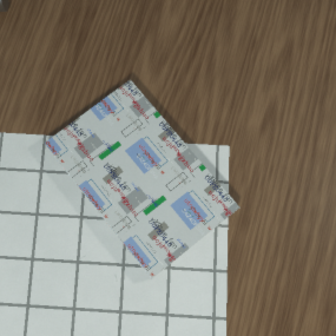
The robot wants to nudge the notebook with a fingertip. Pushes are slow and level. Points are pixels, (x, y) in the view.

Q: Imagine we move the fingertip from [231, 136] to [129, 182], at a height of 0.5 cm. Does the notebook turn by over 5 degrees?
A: No
